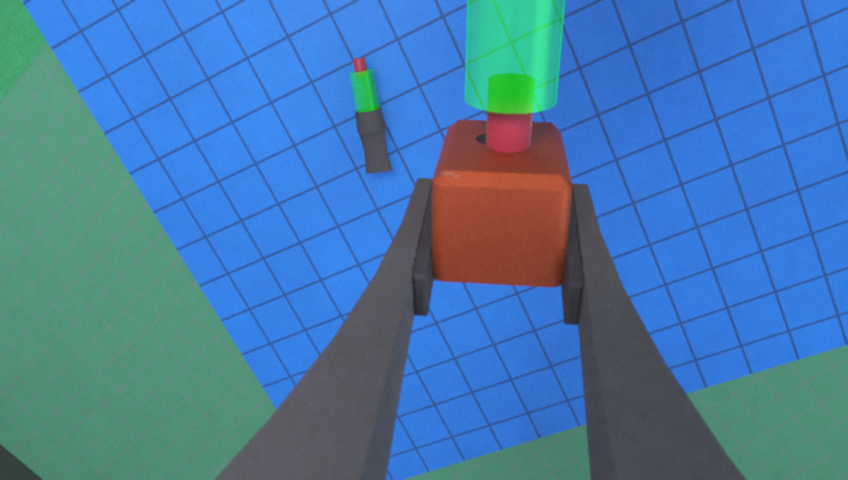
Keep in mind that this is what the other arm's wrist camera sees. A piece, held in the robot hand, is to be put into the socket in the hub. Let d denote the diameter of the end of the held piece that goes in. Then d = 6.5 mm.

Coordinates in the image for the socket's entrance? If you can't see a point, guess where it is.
(500, 139)

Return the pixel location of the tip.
(507, 145)

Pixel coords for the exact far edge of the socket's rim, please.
(500, 132)

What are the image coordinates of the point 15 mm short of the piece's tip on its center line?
(513, 40)

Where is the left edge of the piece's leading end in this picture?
(485, 144)

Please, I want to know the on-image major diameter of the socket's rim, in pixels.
49 px

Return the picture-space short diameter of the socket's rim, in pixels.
14 px

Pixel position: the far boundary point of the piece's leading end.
(508, 137)

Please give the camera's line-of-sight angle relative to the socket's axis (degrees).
73°

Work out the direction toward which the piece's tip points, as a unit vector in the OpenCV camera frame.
[0.00, 0.88, 0.47]

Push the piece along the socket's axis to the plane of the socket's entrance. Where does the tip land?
(507, 147)

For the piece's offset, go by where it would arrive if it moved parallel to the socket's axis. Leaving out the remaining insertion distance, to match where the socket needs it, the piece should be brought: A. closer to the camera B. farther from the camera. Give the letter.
B

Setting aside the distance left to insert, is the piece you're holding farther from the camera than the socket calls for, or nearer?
Nearer

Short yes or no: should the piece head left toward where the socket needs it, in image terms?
Yes

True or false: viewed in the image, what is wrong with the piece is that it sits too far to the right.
True

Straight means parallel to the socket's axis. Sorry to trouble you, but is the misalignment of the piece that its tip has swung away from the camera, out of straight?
Yes
